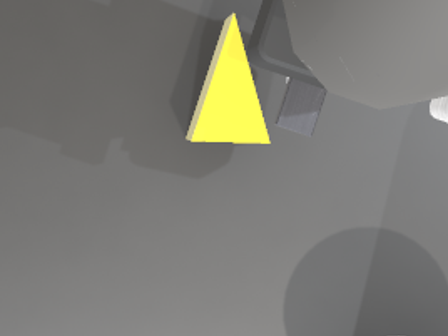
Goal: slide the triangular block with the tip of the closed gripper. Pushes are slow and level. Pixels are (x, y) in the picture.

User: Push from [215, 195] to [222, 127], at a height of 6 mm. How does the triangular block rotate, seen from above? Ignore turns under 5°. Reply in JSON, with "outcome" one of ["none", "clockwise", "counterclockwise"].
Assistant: {"outcome": "none"}
